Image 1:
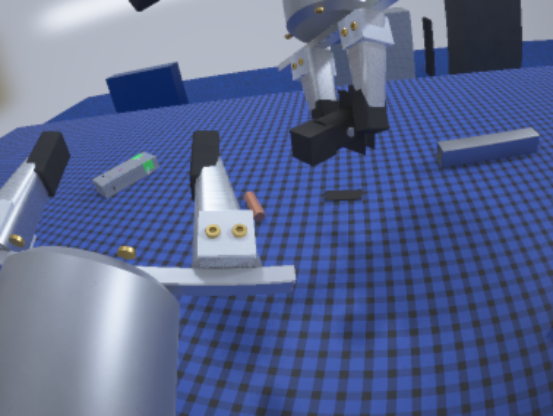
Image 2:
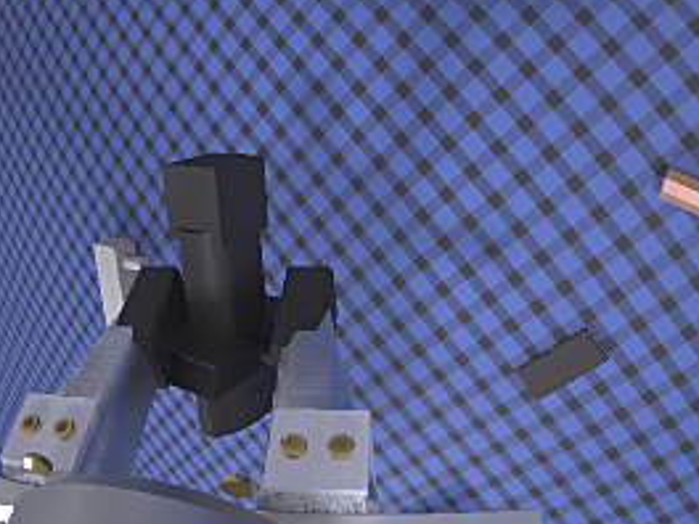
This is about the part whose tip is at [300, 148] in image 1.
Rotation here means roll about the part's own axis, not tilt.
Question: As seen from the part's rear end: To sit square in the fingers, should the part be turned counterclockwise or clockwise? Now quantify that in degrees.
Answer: clockwise, 26°

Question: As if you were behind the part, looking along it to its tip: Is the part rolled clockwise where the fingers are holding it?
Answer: no

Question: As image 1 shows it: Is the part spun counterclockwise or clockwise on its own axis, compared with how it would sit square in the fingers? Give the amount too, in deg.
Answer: clockwise, 26°
